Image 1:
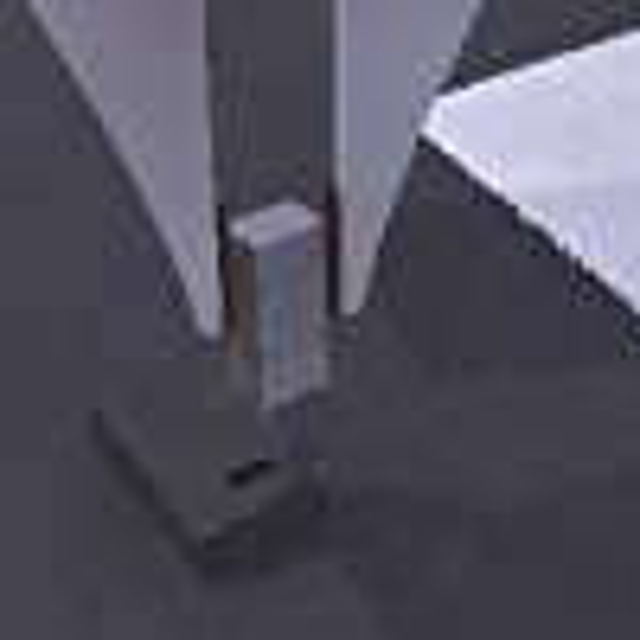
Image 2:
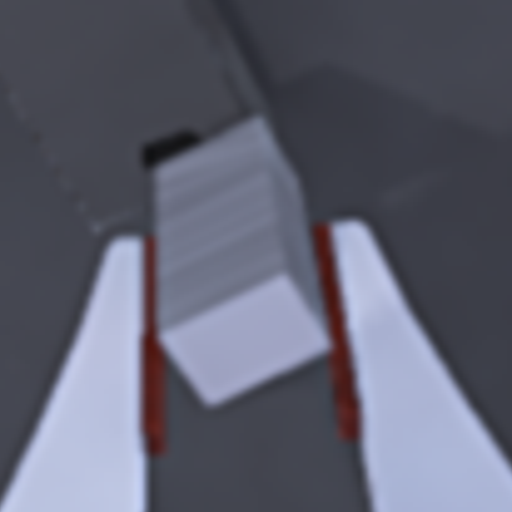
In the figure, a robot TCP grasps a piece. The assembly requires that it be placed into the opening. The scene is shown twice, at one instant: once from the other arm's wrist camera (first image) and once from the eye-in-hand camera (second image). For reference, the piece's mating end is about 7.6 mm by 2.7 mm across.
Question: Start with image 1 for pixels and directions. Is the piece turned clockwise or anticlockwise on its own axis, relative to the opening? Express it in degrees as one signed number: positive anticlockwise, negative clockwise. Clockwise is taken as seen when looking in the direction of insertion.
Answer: 4
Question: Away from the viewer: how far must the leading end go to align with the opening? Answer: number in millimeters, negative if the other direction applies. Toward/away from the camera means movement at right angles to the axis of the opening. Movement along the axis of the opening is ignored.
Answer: -5.6
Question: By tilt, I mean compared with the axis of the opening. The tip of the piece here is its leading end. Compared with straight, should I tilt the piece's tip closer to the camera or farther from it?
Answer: Farther from the camera.
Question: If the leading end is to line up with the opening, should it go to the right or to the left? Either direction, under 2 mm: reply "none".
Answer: left
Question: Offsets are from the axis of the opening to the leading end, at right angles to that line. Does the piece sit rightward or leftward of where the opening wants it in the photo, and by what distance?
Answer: Rightward, 5.8 mm
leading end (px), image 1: (281, 416)
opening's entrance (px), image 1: (249, 472)
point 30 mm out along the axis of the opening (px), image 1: (237, 333)
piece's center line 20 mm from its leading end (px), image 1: (277, 313)
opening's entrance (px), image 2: (171, 148)
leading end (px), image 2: (224, 145)
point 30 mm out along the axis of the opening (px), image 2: (168, 324)
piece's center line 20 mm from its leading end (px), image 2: (234, 241)
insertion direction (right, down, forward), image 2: [-0.04, -0.50, 0.87]
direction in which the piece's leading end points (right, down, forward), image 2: [-0.07, -0.38, 0.92]
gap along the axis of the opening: 6.8 mm
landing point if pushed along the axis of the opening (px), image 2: (222, 111)
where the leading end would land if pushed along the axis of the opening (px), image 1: (283, 445)
